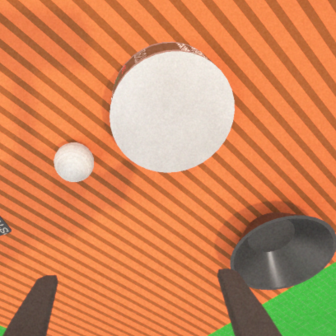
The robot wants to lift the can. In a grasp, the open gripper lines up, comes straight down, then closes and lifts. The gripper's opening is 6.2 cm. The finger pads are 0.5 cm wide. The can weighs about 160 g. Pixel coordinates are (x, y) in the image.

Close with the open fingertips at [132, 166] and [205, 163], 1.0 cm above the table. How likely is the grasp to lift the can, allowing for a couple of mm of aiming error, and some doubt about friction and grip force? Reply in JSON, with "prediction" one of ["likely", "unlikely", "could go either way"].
{"prediction": "unlikely"}
